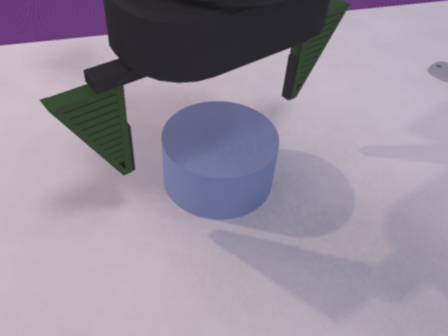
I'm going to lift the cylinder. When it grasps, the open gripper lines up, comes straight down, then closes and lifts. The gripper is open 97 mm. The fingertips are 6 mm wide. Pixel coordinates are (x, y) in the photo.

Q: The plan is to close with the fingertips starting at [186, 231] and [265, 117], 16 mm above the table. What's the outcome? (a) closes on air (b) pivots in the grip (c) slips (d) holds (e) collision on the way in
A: d
